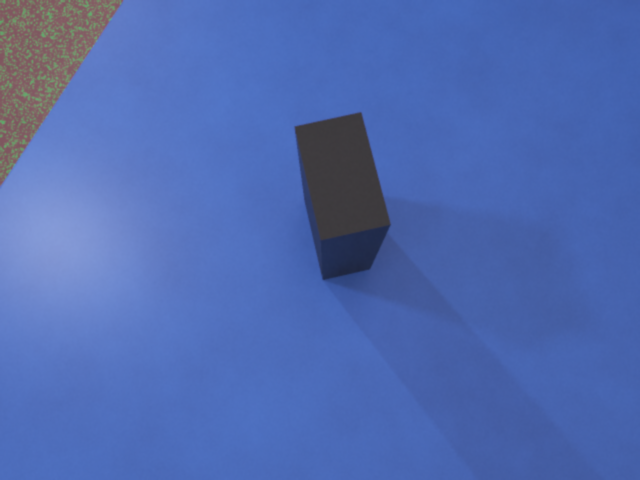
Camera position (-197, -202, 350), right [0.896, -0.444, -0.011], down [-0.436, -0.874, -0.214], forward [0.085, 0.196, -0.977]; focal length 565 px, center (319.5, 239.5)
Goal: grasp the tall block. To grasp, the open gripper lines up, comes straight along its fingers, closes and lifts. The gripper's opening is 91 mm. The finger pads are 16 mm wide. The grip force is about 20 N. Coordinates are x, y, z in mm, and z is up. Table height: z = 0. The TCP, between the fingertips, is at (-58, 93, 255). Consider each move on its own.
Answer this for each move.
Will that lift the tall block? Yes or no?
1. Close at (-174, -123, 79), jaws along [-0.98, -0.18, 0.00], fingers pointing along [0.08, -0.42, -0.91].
Yes
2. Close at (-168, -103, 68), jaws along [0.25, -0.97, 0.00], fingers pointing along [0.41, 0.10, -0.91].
No
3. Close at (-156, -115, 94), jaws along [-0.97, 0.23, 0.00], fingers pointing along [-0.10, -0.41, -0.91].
Yes
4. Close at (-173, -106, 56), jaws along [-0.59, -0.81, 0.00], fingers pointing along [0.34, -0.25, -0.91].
No
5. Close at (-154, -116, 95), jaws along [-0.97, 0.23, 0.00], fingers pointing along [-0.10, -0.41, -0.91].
Yes
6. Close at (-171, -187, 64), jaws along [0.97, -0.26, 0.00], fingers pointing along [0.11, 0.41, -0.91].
No
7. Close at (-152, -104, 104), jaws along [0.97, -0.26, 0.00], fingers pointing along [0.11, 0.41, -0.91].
Yes
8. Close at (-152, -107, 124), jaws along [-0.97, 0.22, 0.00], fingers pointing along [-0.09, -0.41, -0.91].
No
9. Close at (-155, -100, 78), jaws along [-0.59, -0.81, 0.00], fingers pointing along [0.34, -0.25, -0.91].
No
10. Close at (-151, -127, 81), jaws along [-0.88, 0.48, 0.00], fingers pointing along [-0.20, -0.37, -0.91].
Yes
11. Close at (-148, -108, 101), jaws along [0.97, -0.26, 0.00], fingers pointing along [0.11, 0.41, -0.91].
Yes
